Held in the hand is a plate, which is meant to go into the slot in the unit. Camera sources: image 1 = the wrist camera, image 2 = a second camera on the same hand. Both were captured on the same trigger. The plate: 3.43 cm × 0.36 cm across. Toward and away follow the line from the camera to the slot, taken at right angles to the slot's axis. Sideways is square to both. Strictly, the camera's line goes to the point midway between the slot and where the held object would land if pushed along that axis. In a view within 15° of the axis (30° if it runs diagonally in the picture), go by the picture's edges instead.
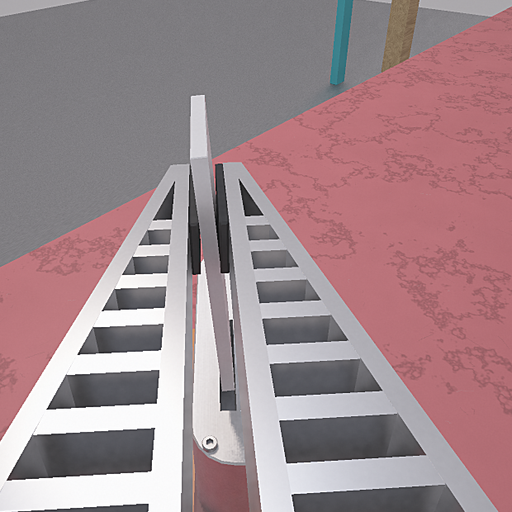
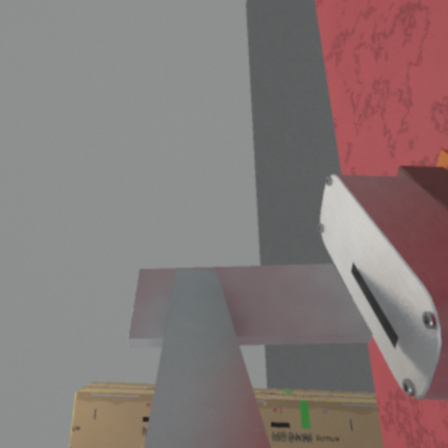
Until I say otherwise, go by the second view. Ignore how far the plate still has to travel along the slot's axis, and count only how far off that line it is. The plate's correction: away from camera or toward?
Toward the camera.
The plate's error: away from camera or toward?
Away from the camera.
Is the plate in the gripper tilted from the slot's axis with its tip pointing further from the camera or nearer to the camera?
Nearer
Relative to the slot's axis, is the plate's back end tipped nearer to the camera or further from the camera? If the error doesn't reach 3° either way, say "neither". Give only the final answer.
neither
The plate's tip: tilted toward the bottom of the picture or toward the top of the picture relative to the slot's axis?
Up
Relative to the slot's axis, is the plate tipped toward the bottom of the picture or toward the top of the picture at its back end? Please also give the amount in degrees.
3° down
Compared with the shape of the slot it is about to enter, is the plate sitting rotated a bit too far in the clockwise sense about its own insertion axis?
No
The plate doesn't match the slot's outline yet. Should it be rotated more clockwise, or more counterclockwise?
It should be rotated more clockwise.
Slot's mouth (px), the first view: (227, 361)
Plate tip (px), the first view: (225, 343)
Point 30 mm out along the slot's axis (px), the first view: (225, 289)
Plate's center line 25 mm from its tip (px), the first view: (217, 283)
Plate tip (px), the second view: (350, 298)
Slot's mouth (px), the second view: (371, 300)
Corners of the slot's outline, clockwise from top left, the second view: (353, 261), (398, 337), (395, 349), (350, 271)
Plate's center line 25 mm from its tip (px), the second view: (277, 300)
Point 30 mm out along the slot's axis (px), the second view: (283, 297)
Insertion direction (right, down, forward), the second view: [1.00, 0.03, -0.02]
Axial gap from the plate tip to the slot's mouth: 6.9 mm
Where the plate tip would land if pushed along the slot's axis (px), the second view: (370, 299)
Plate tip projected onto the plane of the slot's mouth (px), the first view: (225, 358)
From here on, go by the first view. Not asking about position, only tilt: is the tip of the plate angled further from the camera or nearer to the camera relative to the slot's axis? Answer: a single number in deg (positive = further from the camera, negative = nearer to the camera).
+1
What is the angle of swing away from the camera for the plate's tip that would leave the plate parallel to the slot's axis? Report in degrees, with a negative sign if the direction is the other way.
-1
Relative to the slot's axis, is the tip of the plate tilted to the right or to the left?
Right
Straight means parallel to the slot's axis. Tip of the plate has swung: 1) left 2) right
2
